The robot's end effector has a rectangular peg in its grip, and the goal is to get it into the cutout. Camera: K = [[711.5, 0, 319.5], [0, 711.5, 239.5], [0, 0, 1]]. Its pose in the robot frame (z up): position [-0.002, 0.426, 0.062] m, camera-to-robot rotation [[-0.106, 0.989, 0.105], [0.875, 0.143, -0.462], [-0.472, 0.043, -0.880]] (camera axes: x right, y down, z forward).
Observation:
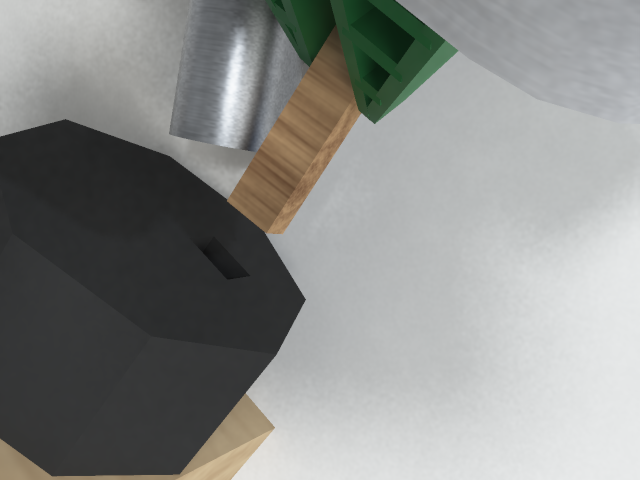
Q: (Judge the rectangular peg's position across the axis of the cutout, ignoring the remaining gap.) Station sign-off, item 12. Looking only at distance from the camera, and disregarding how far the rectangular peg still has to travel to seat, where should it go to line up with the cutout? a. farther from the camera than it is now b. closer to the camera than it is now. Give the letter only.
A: a

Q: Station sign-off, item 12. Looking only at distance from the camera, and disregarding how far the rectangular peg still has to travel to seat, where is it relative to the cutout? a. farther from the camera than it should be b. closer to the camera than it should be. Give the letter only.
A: b

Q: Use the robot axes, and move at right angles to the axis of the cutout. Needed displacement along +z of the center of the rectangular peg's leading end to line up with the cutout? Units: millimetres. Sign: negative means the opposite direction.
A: -1.4

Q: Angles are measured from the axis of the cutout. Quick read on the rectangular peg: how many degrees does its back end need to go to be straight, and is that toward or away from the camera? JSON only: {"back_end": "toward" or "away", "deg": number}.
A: {"back_end": "toward", "deg": 7.5}

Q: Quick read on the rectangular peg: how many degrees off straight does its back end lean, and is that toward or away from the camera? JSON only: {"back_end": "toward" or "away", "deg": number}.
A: {"back_end": "away", "deg": 7.5}

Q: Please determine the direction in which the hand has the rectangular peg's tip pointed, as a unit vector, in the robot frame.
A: [0.88, -0.46, 0.09]

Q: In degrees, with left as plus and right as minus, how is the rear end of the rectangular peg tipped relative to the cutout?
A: +3.4°

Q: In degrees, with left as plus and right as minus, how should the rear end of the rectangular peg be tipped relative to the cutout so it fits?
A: -3.4°

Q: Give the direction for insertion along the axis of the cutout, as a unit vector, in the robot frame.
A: [0.83, -0.56, 0.00]

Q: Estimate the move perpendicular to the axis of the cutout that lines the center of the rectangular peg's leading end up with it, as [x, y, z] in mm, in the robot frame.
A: [-0.8, -1.2, -1.4]
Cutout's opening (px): (220, 257)
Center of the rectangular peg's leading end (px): (254, 217)
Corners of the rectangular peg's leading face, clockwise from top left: (226, 200), (244, 203), (282, 234), (266, 233)
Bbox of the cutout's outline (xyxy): [189, 236, 250, 279]
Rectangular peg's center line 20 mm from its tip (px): (334, 91)
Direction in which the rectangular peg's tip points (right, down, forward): [-0.54, 0.81, 0.23]
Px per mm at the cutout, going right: 7.0
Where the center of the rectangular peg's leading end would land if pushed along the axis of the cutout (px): (220, 264)
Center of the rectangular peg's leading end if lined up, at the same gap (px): (253, 210)
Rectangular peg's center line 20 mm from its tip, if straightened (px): (340, 99)
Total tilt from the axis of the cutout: 8.2°
